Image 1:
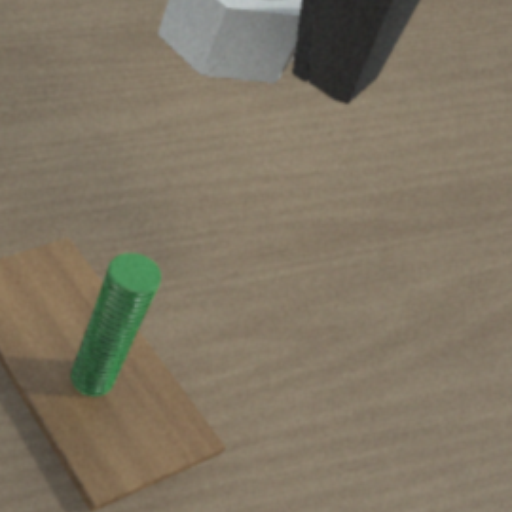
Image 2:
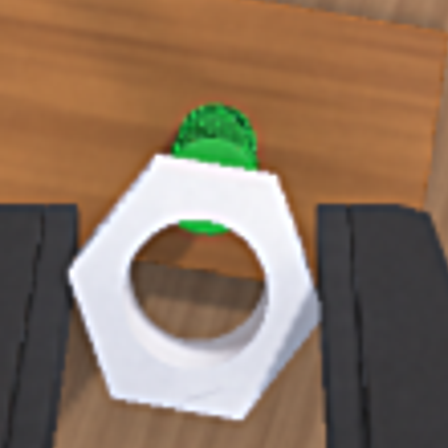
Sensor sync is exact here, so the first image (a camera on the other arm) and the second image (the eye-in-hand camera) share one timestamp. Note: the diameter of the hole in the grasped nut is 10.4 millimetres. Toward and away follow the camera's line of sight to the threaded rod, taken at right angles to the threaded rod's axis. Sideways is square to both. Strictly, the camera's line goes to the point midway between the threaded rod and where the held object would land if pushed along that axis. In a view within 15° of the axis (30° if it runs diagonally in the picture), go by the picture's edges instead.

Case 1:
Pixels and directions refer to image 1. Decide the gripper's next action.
It's lined up and straight, so guide it straight on.
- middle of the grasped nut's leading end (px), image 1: x=228, y=44
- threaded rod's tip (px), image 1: x=135, y=271
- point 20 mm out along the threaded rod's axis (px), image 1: x=170, y=184
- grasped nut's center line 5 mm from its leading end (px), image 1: x=244, y=5
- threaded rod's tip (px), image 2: x=210, y=187
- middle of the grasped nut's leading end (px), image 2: x=198, y=270
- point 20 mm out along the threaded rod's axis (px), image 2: x=205, y=220
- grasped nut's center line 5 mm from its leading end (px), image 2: x=196, y=283
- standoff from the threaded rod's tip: 43.0 mm
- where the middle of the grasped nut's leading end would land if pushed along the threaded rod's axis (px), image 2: x=210, y=186
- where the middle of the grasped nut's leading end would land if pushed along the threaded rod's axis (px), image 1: x=135, y=271
